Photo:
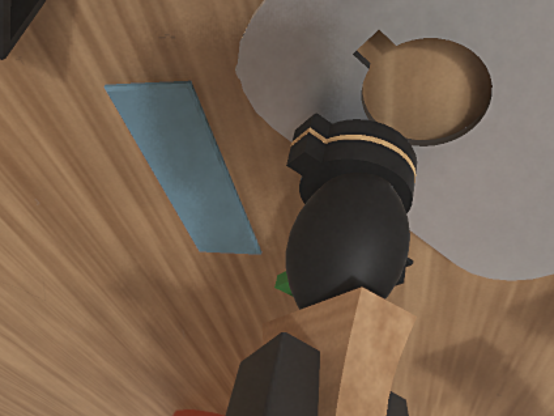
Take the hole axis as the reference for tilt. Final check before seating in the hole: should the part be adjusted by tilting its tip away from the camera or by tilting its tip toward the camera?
It should be adjusted by tilting its tip 5.4° away from the camera.

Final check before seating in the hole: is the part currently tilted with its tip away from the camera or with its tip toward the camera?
It is tilted with its tip 5.4° toward the camera.

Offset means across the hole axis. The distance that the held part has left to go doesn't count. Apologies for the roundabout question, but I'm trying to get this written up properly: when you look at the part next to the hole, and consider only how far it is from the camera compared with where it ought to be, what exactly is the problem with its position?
It's too far from the camera

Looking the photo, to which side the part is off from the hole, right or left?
Left

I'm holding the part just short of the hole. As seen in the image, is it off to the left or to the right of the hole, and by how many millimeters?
To the left, 9.4 mm
